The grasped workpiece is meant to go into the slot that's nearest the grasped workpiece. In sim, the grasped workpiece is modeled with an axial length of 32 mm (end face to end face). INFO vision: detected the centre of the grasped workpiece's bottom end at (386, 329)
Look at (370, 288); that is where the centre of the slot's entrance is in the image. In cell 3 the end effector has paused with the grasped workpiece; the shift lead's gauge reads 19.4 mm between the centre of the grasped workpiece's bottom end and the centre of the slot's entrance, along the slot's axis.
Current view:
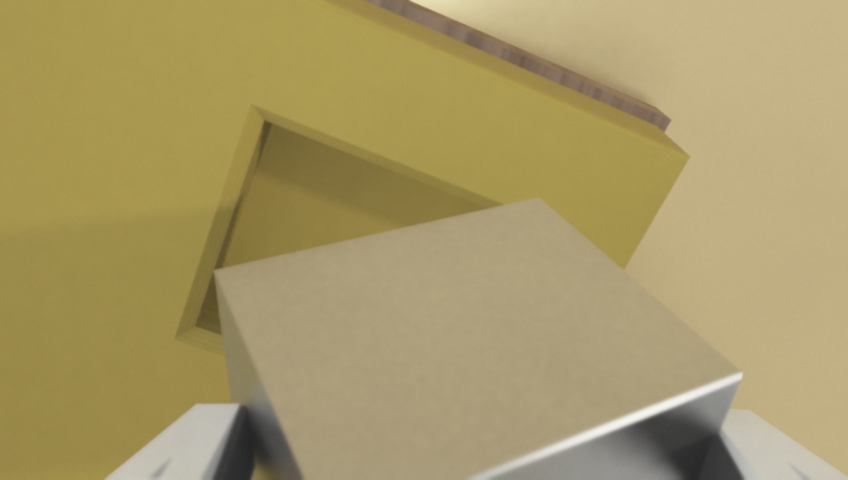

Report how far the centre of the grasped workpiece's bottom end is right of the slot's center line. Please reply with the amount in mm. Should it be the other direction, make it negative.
3
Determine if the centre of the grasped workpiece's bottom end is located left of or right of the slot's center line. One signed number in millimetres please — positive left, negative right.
-3
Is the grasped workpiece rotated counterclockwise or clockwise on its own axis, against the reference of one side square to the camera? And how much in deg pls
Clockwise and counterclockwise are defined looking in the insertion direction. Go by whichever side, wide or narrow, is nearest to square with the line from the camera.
Clockwise, 26 deg
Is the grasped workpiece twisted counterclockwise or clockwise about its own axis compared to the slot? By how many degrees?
Counterclockwise, 22 deg
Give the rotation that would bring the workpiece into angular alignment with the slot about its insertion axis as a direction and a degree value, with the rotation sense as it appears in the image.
clockwise 22 deg
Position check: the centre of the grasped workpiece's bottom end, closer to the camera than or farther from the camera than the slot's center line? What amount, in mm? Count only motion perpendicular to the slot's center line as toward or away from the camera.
Closer, 5 mm
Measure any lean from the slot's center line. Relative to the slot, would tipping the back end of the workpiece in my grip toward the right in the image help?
No
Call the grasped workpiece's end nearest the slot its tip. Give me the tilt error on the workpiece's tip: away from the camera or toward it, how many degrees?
Toward the camera, 8°
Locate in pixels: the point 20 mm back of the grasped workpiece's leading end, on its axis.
(470, 454)
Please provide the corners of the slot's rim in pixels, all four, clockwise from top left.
(261, 123), (560, 241), (461, 425), (190, 333)
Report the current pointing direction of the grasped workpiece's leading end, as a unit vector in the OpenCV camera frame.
[-0.45, -0.52, 0.73]
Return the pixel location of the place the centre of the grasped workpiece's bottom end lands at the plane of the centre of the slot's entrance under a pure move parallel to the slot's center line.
(393, 258)
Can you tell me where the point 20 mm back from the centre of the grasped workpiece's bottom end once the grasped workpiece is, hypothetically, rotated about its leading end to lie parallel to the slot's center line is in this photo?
(376, 440)
